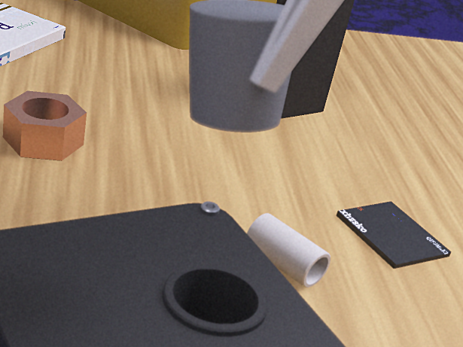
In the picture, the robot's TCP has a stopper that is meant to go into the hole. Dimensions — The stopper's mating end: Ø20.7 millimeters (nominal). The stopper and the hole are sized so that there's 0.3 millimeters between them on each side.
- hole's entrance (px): (215, 295)
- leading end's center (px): (234, 118)
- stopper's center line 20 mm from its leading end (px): (244, 20)
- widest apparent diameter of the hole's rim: 87 px
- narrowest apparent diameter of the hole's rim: 53 px
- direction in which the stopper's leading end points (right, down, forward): [-0.05, 0.89, 0.45]
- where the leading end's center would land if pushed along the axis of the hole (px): (196, 298)

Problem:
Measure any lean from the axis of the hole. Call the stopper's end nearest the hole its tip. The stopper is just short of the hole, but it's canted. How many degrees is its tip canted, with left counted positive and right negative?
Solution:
-6°

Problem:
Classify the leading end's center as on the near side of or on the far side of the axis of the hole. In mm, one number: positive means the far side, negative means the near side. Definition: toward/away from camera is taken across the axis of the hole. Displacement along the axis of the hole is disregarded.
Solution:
-3.0

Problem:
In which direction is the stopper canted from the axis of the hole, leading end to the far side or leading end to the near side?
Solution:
near side

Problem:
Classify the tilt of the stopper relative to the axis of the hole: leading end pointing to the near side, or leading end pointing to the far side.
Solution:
near side

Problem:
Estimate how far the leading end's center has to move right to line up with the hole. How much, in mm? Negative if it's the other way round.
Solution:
+4.5
